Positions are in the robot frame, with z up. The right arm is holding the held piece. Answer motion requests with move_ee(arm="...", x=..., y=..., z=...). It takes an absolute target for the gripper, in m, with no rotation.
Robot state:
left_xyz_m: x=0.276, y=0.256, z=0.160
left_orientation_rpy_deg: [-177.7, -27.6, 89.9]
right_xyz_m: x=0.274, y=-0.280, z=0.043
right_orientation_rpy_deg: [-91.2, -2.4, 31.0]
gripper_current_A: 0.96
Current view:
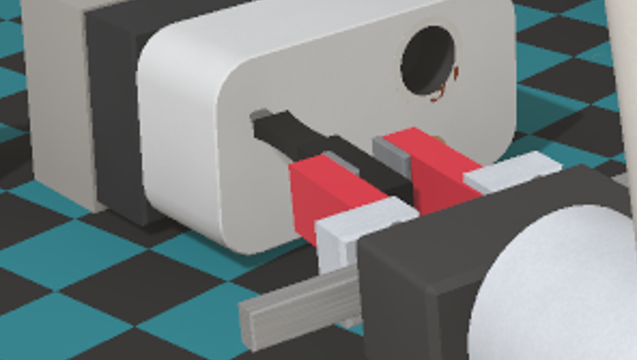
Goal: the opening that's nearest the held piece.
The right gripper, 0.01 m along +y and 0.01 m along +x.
move_ee(arm="right", x=0.284, y=-0.270, z=0.043)

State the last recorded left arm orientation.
[-177.7, -27.6, 89.9]
